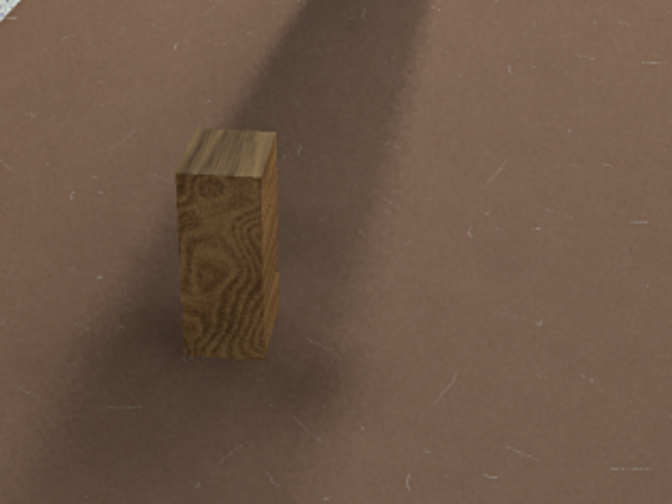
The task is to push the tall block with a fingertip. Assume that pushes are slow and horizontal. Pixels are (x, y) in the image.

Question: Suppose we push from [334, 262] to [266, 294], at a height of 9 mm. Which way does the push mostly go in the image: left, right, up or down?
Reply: left

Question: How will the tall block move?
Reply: It slides along with almost no turn.
